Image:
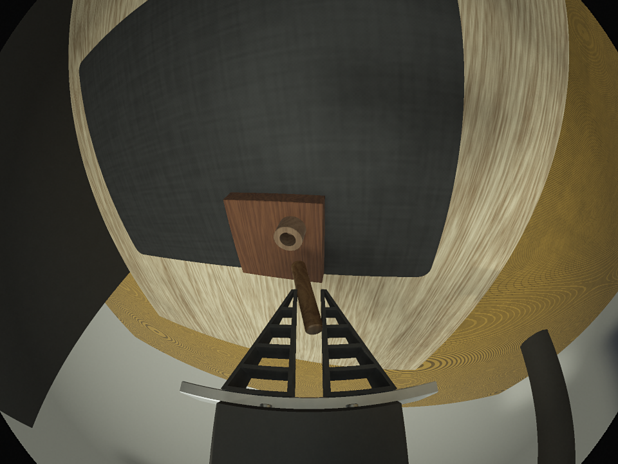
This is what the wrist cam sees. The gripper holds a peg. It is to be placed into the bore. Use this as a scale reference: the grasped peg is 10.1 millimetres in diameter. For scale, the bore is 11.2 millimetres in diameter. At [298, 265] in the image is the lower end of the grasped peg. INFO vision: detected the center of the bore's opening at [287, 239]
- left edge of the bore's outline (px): [279, 236]
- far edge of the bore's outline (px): [285, 245]
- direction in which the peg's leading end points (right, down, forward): [-0.20, -0.53, 0.82]
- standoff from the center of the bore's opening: 0.50 cm
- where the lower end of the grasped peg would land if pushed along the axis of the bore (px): [299, 260]
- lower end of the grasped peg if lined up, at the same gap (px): [285, 244]
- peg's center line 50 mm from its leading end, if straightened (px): [278, 327]

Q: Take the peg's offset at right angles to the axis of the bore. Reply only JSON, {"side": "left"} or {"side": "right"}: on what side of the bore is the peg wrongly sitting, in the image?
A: {"side": "right"}

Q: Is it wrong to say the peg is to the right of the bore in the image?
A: No

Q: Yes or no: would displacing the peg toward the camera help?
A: Yes

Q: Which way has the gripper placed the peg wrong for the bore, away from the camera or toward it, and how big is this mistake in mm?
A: Away from the camera, 14.6 mm.

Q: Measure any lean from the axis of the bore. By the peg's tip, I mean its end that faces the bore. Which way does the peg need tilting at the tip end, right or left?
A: Right

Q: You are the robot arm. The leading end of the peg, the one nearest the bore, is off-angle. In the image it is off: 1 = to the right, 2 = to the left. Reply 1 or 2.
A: 2

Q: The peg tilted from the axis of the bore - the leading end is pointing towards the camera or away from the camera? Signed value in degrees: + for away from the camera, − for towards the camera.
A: 9
